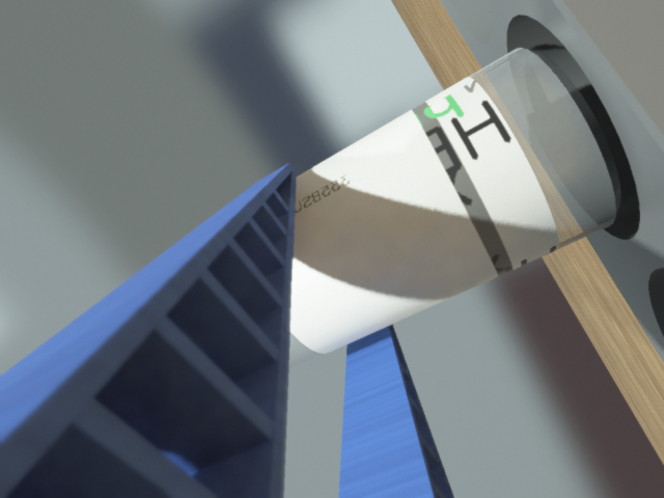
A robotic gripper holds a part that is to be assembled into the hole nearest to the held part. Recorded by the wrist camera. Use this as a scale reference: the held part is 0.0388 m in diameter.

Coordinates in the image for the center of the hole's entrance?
(564, 131)
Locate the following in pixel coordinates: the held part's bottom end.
(568, 134)
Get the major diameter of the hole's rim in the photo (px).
250
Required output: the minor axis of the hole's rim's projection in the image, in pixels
74
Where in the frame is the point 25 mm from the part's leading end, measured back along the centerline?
(450, 195)
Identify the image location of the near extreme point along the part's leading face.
(596, 120)
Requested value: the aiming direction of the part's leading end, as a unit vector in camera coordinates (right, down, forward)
[0.85, -0.45, -0.27]
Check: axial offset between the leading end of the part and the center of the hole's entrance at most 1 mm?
Yes
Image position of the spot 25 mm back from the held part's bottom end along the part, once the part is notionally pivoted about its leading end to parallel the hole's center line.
(450, 194)
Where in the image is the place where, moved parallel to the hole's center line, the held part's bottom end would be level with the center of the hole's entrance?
(569, 133)
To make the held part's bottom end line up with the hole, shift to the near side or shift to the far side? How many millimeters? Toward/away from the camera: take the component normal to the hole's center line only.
2.0 mm to the far side
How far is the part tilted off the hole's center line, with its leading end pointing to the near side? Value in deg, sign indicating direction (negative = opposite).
0
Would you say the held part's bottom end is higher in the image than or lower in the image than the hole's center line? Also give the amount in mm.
0.8 mm lower
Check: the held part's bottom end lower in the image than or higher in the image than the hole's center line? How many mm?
0.8 mm lower
